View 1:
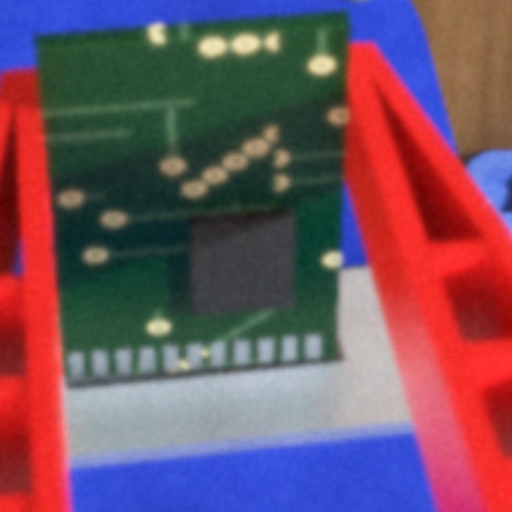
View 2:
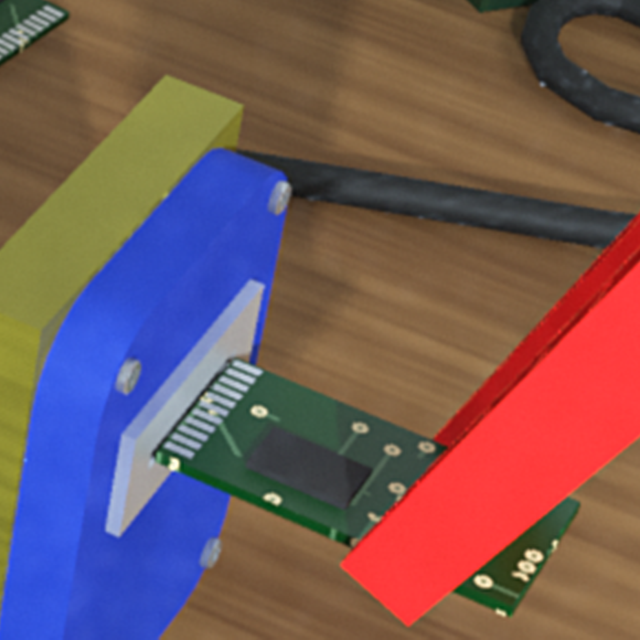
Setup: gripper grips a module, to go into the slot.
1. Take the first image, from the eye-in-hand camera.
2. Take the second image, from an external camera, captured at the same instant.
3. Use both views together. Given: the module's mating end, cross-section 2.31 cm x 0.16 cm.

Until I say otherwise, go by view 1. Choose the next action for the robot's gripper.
Roll the module 2° counterclockwise, as seen from its tail end. Then guide it straight in.

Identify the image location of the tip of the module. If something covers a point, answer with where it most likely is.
x=199, y=361

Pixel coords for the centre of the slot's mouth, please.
x=200, y=362

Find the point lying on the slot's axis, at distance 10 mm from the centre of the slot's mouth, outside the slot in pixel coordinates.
x=199, y=296

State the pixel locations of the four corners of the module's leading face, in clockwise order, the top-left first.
x=63, y=362, x=333, y=342, x=336, y=359, x=64, y=379

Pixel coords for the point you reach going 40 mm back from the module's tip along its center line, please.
x=192, y=72

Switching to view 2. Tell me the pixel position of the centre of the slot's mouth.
x=193, y=408

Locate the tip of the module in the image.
x=194, y=408

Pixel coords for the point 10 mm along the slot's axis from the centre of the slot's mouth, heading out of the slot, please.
x=268, y=440

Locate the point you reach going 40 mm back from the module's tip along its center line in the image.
x=505, y=541

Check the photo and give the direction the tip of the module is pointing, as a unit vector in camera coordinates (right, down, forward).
[-0.85, -0.32, 0.42]

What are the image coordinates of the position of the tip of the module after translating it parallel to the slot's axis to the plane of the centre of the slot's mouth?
x=193, y=407

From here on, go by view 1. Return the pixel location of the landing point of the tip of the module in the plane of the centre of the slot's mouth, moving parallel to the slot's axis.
x=199, y=362

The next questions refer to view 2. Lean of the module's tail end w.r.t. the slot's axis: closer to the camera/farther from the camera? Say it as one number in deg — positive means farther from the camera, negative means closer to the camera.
0
